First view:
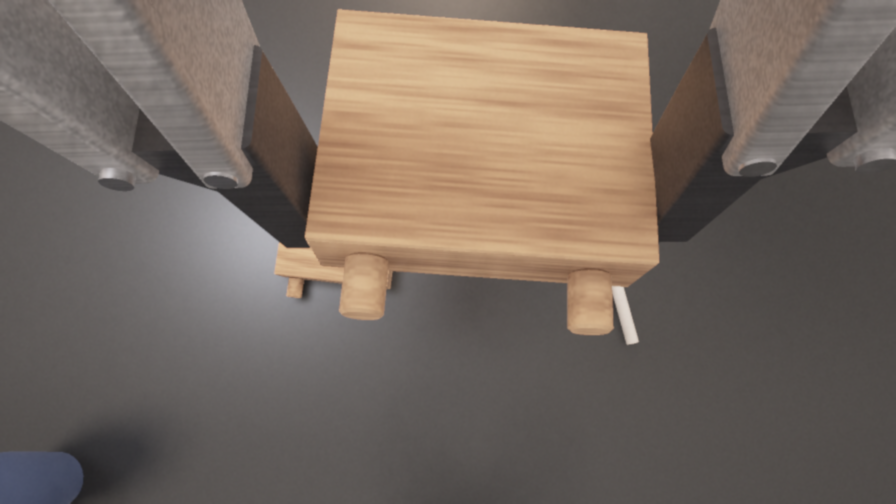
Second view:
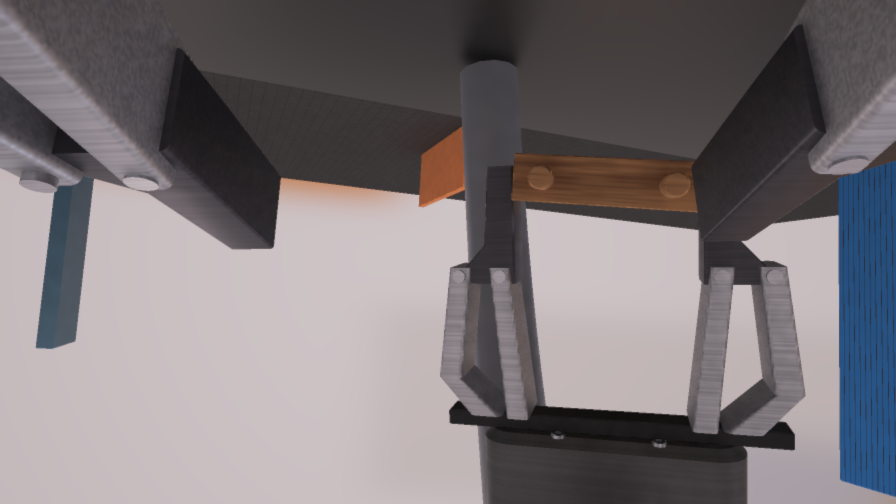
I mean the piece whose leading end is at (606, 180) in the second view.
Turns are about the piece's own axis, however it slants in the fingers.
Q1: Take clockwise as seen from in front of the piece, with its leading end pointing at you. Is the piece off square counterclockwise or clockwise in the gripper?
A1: Clockwise
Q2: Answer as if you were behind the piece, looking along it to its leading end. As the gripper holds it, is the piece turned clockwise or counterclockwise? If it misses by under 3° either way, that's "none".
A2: Counterclockwise
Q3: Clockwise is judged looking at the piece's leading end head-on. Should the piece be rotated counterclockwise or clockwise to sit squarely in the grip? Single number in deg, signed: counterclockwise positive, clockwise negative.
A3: 6
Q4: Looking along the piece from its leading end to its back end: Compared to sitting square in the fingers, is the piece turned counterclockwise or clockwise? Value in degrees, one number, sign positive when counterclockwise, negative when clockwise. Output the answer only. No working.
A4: -6
